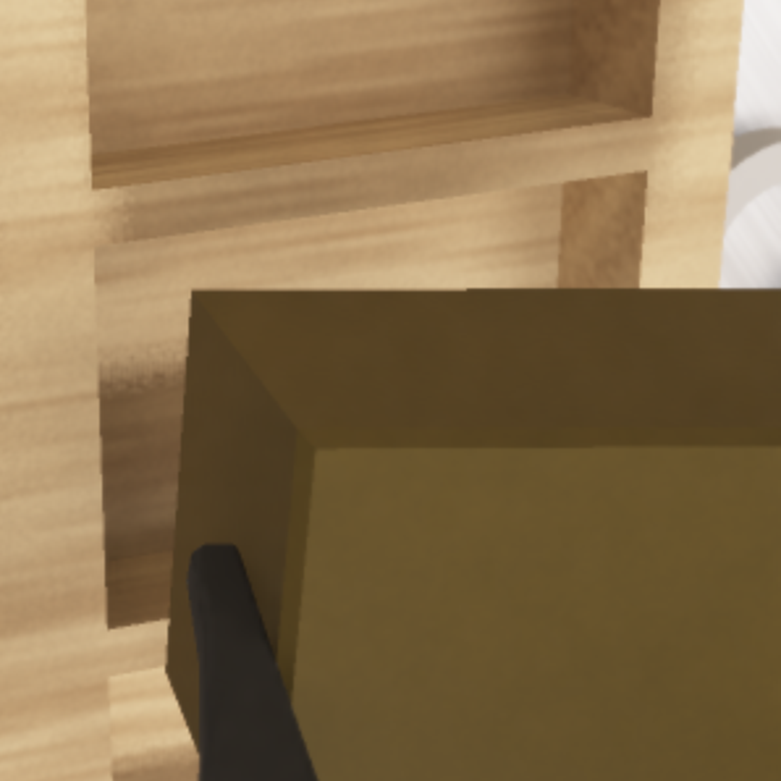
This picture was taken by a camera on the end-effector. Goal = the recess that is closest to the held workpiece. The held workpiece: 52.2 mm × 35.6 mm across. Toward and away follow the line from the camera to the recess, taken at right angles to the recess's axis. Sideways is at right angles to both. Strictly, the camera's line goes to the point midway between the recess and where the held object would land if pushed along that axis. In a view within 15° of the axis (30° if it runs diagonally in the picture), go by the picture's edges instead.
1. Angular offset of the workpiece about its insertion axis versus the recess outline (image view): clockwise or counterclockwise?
clockwise

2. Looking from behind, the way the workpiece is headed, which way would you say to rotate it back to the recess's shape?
Counterclockwise.

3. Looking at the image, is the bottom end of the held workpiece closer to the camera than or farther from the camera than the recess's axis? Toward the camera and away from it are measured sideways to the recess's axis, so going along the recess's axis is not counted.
farther

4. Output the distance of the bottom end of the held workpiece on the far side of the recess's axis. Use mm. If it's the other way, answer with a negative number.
+1

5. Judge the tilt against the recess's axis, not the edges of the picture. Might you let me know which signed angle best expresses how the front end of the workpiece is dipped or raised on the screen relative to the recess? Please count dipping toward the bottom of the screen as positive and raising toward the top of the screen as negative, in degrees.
-6°

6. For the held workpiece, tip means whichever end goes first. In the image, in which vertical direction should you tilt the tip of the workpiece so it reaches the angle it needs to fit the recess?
Down

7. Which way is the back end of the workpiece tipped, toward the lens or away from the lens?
Toward the lens

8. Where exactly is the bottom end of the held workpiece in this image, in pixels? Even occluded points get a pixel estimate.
(476, 481)

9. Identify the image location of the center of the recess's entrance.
(375, 401)

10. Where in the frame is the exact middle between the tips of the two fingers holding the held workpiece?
(586, 557)

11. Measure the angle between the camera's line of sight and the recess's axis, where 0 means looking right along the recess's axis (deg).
38°

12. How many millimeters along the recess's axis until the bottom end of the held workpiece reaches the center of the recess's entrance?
15 mm

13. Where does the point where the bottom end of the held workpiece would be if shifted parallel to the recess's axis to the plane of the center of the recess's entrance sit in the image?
(382, 413)

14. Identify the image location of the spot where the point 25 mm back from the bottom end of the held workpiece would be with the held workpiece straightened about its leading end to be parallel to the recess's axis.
(687, 633)
